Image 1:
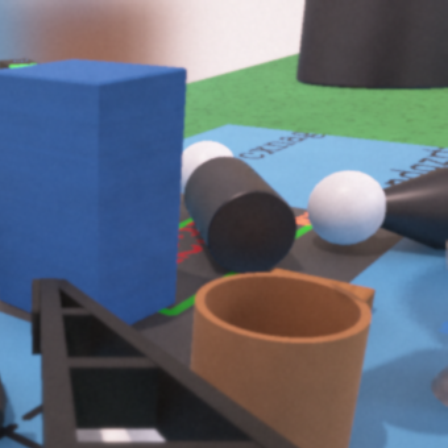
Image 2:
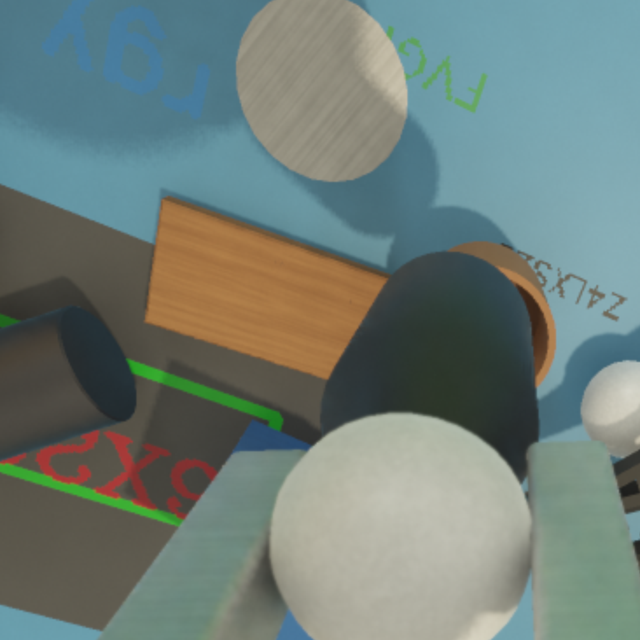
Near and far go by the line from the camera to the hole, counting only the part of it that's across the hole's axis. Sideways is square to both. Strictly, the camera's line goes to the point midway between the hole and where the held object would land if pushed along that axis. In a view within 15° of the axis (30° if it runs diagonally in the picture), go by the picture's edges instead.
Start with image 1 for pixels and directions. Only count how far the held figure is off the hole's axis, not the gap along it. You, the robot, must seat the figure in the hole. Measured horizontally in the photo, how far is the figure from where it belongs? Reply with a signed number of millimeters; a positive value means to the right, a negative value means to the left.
+11.4 mm
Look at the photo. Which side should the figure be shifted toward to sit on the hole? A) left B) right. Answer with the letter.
A
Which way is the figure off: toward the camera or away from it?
Away from the camera, 6.7 mm.
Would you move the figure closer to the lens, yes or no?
Yes
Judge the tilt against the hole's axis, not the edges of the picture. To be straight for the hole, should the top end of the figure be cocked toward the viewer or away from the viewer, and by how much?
Toward the viewer, 3°
